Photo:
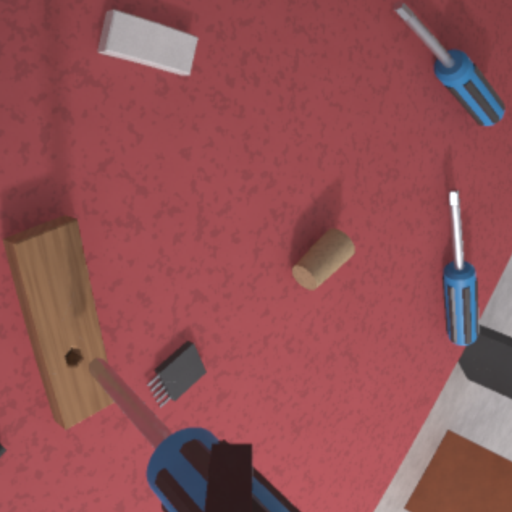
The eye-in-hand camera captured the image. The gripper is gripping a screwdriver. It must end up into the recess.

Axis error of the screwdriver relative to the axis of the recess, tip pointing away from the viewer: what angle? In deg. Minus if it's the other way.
6

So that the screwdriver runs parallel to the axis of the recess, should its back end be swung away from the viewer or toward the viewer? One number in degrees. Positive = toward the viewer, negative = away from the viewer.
-6

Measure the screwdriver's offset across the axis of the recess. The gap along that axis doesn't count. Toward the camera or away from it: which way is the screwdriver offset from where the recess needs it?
Away

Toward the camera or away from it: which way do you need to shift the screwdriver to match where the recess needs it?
Toward

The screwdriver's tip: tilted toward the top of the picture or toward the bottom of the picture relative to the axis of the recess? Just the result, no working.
up

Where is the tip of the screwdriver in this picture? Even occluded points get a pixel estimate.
(96, 365)

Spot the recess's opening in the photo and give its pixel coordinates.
(74, 357)

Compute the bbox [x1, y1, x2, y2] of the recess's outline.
[65, 348, 82, 365]

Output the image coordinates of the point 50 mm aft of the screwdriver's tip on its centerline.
(157, 434)

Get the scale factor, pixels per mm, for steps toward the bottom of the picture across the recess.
2.7

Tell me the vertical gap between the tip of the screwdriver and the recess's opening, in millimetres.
11.1 mm

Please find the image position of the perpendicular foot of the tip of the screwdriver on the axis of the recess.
(89, 366)

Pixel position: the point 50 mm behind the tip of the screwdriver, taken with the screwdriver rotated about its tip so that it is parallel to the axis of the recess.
(183, 419)

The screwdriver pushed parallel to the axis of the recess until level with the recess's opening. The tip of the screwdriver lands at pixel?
(80, 356)
